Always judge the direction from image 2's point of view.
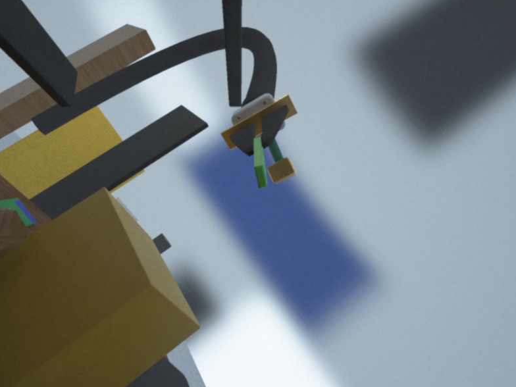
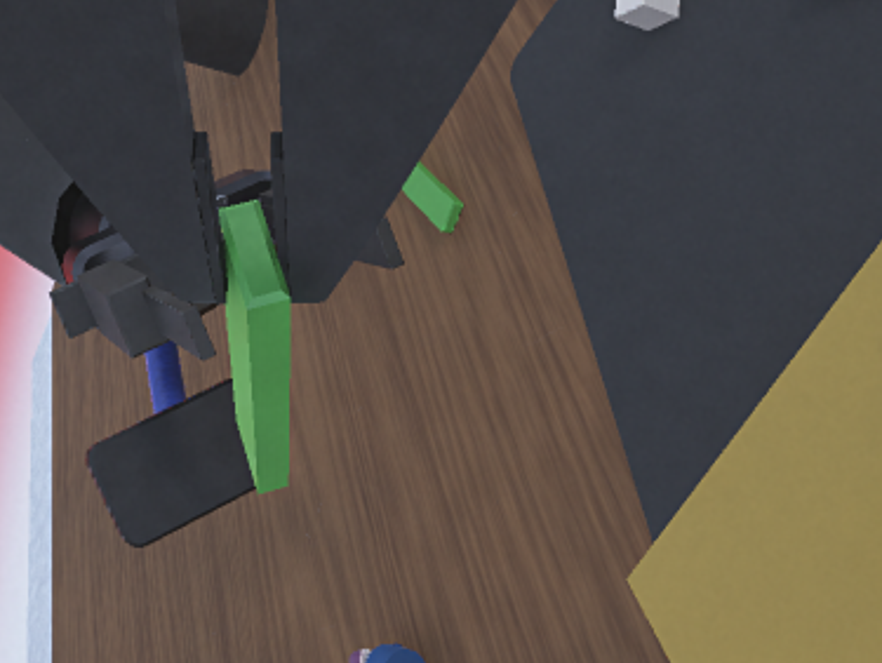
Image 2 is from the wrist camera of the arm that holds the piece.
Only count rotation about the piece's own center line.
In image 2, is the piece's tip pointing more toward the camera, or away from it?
away

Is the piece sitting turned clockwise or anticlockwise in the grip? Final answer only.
anticlockwise

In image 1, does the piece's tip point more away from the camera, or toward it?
toward

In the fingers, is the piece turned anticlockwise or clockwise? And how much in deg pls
anticlockwise, 17°
